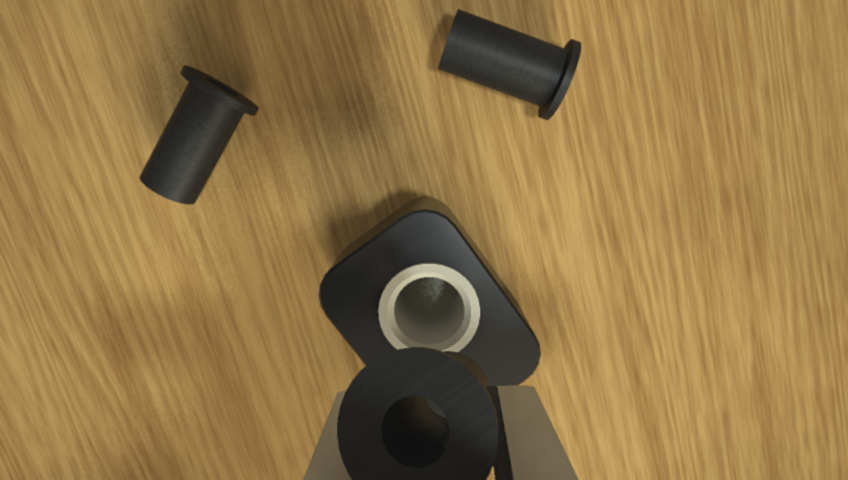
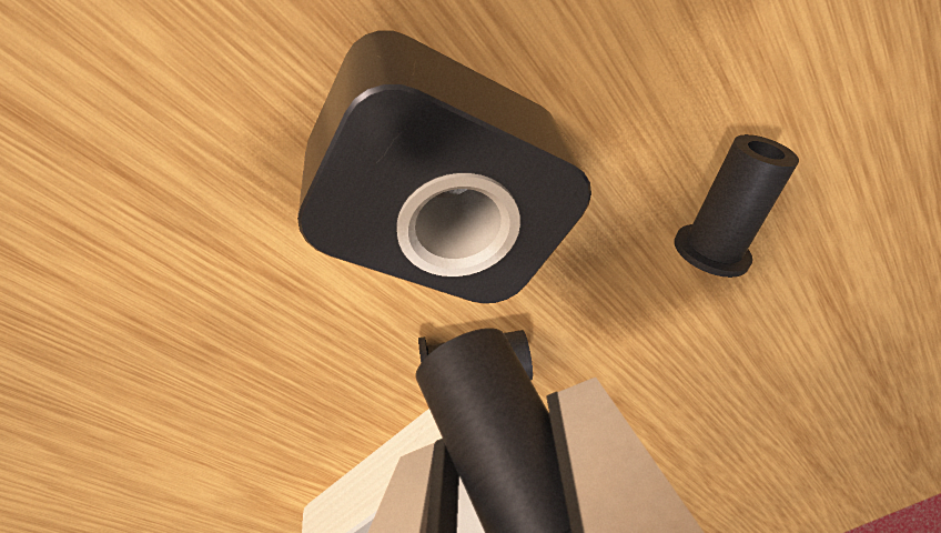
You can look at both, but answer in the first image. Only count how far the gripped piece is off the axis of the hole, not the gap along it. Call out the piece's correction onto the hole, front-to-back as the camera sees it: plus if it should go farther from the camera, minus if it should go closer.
-3.6 mm
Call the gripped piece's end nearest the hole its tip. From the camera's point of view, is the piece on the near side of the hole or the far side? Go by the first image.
The far side.
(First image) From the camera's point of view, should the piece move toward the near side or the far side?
Toward the near side.
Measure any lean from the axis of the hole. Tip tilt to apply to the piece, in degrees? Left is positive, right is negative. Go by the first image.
+9°
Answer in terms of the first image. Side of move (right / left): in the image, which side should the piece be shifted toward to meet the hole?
Left
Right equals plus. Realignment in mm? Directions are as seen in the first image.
-3.3 mm
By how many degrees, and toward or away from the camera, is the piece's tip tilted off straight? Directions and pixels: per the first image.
19 degrees, away from the camera.
